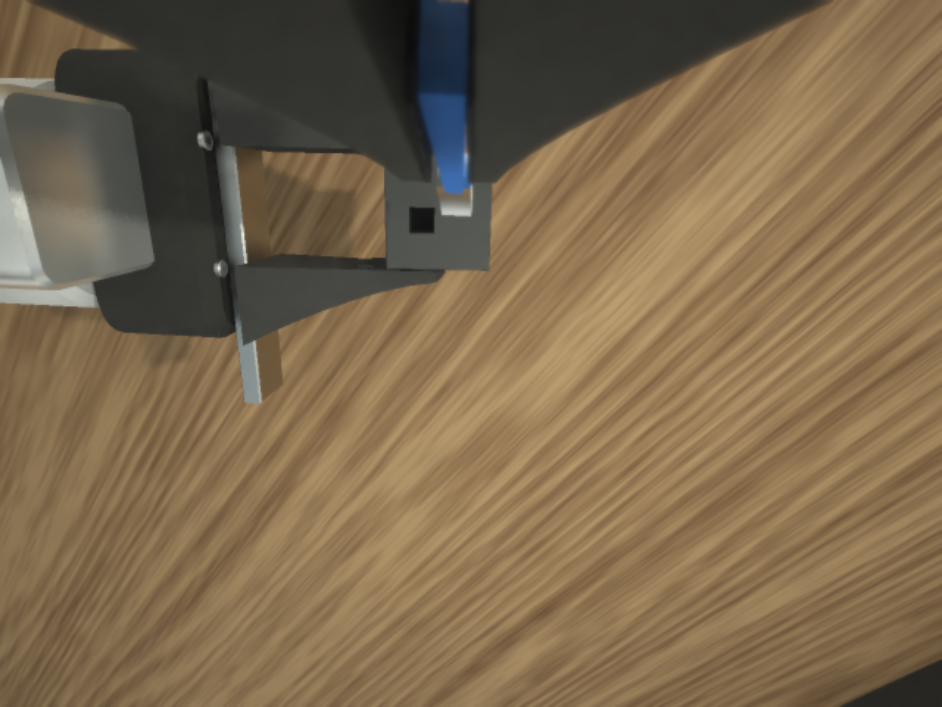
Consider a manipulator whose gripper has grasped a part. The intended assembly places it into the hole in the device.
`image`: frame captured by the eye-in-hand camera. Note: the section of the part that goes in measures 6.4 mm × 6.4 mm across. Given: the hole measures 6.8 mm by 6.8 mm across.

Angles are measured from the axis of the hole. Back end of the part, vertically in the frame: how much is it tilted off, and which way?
18°, up
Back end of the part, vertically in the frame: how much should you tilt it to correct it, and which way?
18°, down
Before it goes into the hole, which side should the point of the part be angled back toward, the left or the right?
It should be angled back toward the left.
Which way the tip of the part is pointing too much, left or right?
It points too much to the right.
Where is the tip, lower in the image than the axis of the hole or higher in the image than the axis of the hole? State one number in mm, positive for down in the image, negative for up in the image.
-5.7
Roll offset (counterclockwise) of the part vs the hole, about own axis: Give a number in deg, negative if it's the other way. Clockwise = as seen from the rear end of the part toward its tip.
-2
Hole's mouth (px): [421, 220]
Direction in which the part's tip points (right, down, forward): [0.00, 0.00, 1.00]
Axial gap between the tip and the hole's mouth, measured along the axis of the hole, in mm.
Unclear from nearly end-on: probably 16 to 31 mm. A side view would settle it.
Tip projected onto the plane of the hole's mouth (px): [455, 198]
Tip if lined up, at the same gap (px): [416, 228]
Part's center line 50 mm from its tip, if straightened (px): [466, 213]
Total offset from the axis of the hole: 10.7 mm
